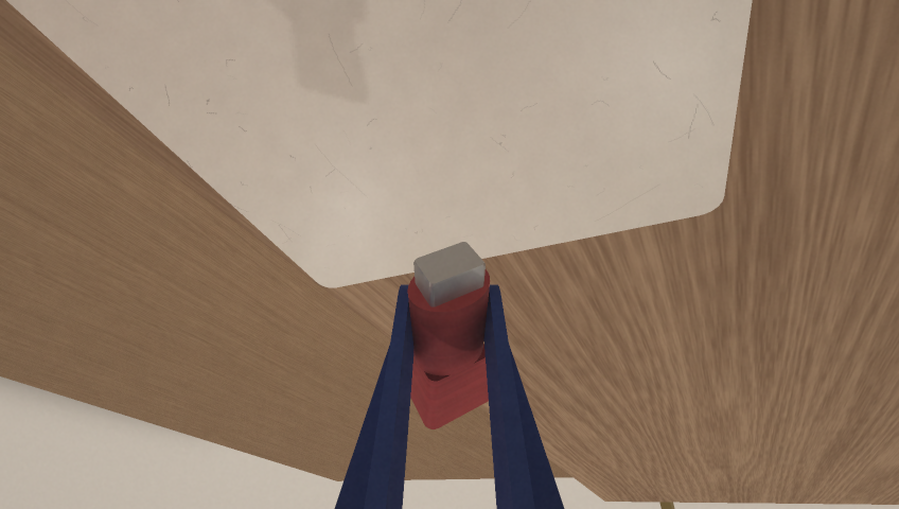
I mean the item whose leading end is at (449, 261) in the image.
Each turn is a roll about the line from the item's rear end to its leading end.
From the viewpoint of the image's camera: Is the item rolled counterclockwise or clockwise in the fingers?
Counterclockwise
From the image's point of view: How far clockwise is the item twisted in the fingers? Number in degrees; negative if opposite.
-28
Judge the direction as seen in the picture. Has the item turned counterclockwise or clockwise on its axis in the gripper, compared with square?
Counterclockwise
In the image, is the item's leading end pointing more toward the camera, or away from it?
Toward
